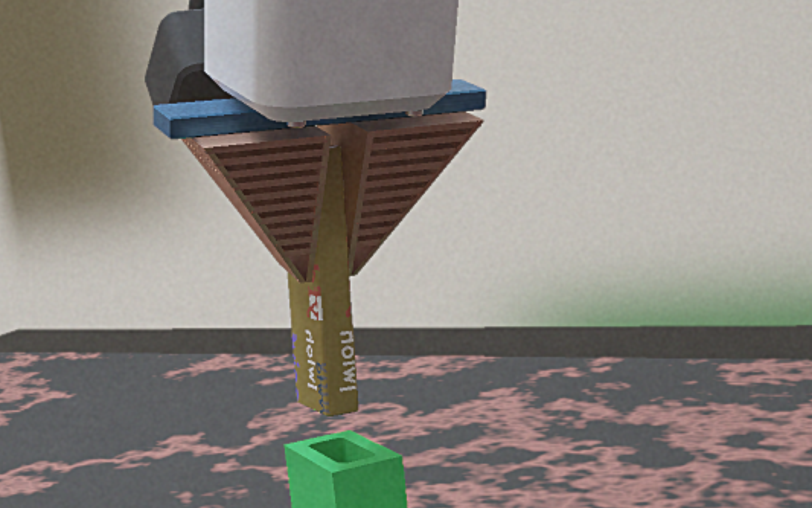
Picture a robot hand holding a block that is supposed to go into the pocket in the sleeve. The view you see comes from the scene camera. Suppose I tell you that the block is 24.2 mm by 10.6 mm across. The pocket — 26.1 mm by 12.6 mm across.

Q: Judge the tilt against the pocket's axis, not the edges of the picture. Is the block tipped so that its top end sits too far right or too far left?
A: right
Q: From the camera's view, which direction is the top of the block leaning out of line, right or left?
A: Right
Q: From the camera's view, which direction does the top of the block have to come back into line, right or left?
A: Left
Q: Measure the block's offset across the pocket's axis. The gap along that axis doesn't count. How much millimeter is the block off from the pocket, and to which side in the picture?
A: 2.6 mm to the left
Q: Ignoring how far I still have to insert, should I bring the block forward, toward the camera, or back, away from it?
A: I should bring it back.
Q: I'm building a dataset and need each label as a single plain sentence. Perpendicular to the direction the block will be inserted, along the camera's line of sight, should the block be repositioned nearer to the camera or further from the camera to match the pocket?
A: It should be repositioned further from the camera.
